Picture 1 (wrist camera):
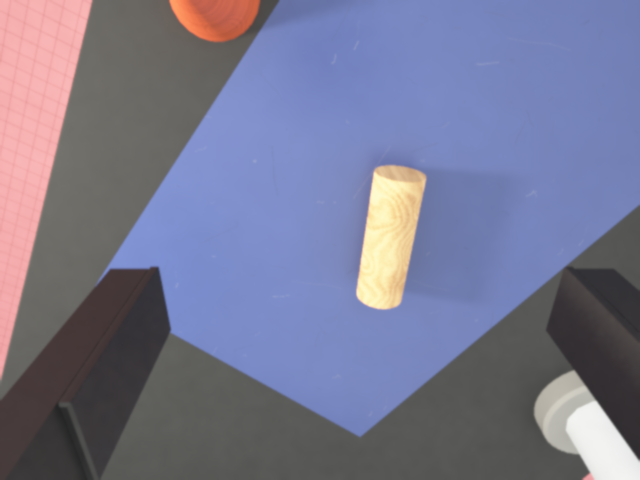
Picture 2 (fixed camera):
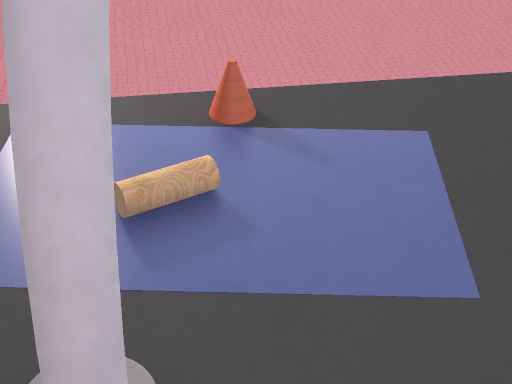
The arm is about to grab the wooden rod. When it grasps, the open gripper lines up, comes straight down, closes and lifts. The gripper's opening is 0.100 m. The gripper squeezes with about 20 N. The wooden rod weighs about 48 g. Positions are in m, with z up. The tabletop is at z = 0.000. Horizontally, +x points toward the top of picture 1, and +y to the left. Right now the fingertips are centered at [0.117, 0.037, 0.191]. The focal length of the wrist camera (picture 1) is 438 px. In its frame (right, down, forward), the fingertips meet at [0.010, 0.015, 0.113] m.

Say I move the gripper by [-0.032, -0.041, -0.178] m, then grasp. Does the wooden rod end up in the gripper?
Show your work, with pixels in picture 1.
Open fingertips: [322, 182] and [475, 182]
Their height above the table: 0.014 m
Way in: clear.
The fingers overlap it by 0.019 m from their tips.
Width at the pads: 0.034 m
Once gripped, the pads press on it head-on.
Weight: about 48 g
Center of mass: [388, 238], 0.041 m horizontally from the middle of where it's gripped
The pads can hold that.
Answer: Yes
